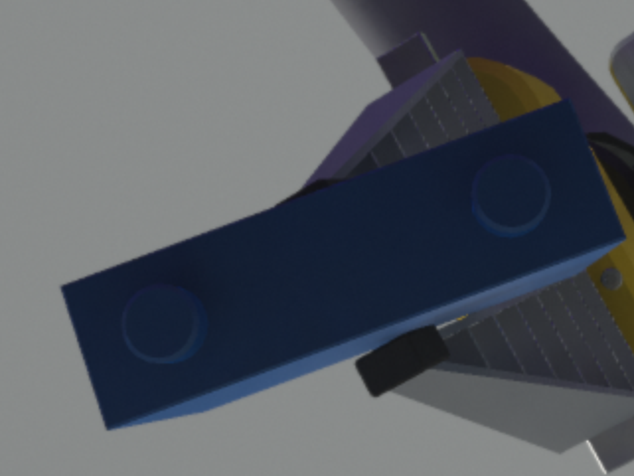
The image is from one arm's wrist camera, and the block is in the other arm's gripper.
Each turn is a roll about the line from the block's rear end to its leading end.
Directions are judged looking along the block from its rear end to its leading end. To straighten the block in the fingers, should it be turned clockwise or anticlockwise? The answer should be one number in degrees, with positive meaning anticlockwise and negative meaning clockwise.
-8

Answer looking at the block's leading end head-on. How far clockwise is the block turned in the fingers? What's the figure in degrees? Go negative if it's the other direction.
8
